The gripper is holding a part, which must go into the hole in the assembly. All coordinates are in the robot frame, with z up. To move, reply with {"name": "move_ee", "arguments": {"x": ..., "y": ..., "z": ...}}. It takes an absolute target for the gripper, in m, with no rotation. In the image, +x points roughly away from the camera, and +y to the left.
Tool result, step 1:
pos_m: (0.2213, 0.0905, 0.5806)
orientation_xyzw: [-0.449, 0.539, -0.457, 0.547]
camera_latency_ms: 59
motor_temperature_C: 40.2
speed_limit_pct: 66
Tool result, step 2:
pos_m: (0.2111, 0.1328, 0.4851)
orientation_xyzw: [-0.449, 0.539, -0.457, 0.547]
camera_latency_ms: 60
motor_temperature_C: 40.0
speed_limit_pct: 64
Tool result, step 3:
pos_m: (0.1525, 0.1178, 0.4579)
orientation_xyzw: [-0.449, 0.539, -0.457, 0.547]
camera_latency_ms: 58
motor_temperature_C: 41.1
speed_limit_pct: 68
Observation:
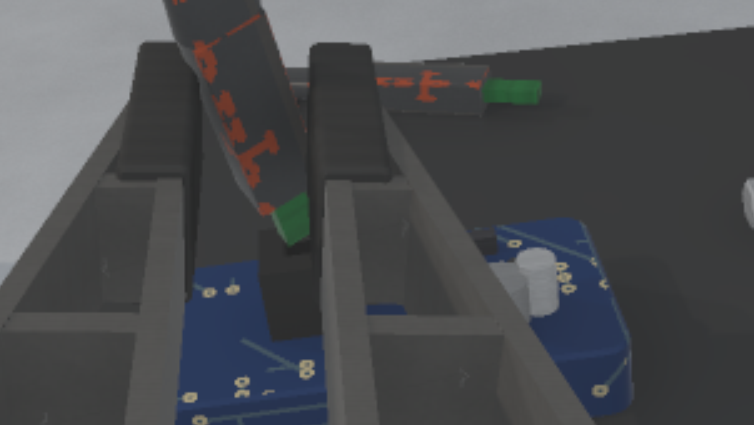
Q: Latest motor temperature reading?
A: 41.1 C

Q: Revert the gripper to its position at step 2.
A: {"name": "move_ee", "arguments": {"x": 0.2111, "y": 0.1328, "z": 0.4851}}

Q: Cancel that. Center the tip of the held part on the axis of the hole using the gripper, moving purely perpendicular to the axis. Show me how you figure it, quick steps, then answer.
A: Now at (0.1525, 0.1178, 0.4579)
Move by (0.0127, 0.0008, 0.0000)
x: 0.1525 + 0.0127 = 0.1652
y: 0.1178 + 0.0008 = 0.1186
z: 0.4579 + 0.0000 = 0.4579
Answer: {"name": "move_ee", "arguments": {"x": 0.1652, "y": 0.1186, "z": 0.4579}}

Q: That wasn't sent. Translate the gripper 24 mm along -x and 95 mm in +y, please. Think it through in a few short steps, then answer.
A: Now at (0.1525, 0.1178, 0.4579)
Move by (-0.0240, 0.0950, 0.0000)
x: 0.1525 - 0.0240 = 0.1285
y: 0.1178 + 0.0950 = 0.2128
z: 0.4579 + 0.0000 = 0.4579
Answer: {"name": "move_ee", "arguments": {"x": 0.1285, "y": 0.2128, "z": 0.4579}}
